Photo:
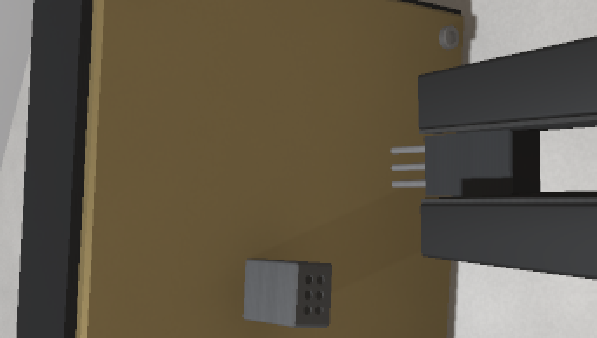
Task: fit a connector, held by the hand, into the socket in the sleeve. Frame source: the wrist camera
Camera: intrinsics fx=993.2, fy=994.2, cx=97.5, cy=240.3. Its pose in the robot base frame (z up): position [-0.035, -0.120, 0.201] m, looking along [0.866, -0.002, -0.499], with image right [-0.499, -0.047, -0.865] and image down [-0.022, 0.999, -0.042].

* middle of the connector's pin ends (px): [399, 167]
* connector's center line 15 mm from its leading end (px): [481, 163]
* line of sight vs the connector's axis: 47°
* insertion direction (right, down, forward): [-0.50, -0.03, 0.87]
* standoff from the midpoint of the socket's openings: 1.79 cm
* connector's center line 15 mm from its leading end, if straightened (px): [481, 163]
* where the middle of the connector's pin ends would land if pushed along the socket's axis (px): [318, 170]
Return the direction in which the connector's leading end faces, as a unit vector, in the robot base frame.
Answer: [1.00, -0.01, 0.00]
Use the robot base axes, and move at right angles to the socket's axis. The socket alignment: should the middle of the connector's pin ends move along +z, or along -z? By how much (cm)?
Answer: 0.05 cm -z
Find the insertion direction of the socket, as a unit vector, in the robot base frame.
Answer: [1.00, -0.01, 0.00]
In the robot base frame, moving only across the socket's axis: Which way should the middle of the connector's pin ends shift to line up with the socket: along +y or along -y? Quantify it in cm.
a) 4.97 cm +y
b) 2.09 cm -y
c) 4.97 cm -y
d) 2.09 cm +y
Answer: d
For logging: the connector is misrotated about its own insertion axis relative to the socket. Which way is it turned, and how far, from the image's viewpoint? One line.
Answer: counterclockwise 6 degrees
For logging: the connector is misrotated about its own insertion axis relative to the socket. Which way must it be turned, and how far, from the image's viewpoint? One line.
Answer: clockwise 6 degrees
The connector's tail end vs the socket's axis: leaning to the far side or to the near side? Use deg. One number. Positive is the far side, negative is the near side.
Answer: 0
